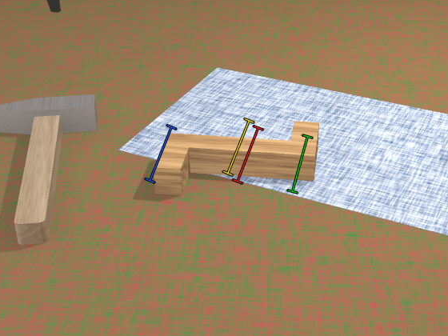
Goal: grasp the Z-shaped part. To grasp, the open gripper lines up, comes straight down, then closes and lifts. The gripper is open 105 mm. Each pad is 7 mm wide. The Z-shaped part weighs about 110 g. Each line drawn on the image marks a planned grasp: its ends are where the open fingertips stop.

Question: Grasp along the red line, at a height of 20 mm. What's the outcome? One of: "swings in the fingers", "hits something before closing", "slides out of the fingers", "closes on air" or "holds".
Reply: holds
